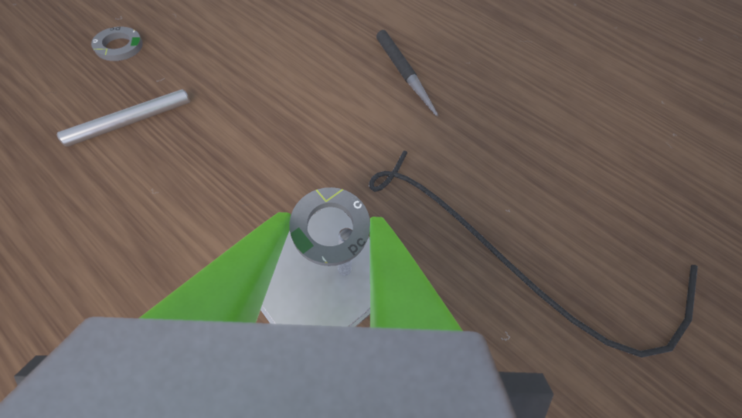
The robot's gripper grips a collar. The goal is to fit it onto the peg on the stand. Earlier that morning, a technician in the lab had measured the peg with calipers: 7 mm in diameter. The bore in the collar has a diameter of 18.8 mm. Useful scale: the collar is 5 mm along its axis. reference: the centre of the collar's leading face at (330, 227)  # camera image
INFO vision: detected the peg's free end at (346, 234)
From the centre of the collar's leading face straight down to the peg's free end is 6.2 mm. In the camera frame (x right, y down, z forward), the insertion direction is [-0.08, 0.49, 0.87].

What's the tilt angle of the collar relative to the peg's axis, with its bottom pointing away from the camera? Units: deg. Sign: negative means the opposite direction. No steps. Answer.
7

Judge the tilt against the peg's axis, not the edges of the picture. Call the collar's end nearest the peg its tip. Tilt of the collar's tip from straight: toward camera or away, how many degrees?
Away, 7°

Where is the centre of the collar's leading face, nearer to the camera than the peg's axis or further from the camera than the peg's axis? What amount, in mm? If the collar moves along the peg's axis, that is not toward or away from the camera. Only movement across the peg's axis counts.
0 mm
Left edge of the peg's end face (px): (340, 234)
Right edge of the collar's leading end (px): (369, 228)
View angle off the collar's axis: 20 deg
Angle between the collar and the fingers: 47 deg
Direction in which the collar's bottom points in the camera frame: [-0.09, 0.38, 0.92]
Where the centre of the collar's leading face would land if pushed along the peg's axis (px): (330, 234)
